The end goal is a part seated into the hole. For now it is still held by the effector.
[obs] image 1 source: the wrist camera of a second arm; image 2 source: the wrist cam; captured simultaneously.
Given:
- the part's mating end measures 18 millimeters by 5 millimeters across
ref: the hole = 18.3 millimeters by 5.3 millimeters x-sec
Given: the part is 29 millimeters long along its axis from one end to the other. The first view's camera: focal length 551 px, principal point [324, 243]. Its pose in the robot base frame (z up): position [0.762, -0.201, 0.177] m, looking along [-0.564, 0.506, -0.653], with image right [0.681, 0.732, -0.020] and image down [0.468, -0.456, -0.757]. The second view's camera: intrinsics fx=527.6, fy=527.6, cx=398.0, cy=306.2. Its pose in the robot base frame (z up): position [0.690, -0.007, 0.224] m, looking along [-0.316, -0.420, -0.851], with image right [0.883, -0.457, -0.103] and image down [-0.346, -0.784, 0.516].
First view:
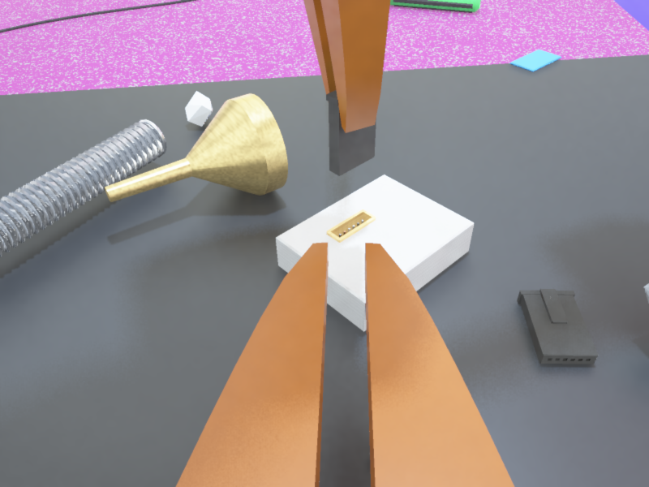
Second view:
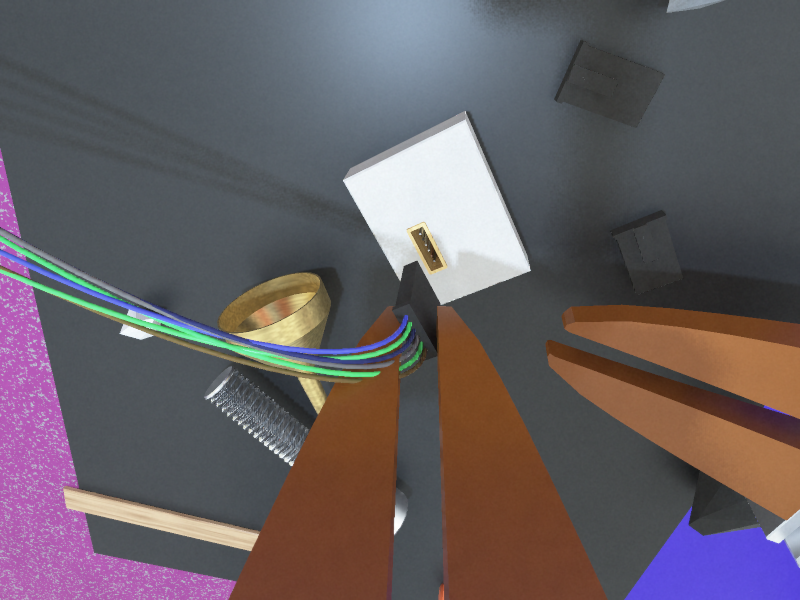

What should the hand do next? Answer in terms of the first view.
It's lined up and straight, so push it straight in.

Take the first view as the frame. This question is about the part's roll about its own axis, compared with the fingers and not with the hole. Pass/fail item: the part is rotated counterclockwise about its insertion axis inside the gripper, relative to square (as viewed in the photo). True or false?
True

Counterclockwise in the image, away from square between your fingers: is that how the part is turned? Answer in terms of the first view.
Yes
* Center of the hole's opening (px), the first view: [351, 224]
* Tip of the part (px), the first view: [352, 164]
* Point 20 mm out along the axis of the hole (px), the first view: [352, 182]
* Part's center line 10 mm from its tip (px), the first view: [352, 140]
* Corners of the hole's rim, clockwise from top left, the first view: [330, 231], [362, 211], [372, 217], [339, 237]
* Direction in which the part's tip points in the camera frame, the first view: [0.02, 0.76, 0.65]
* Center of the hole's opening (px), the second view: [427, 249]
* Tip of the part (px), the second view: [422, 284]
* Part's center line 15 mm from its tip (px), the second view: [419, 307]
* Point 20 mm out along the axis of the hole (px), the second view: [423, 273]
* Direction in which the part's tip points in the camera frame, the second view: [0.10, -0.52, 0.85]
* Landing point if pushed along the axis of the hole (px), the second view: [427, 249]
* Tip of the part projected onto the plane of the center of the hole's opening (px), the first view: [351, 224]
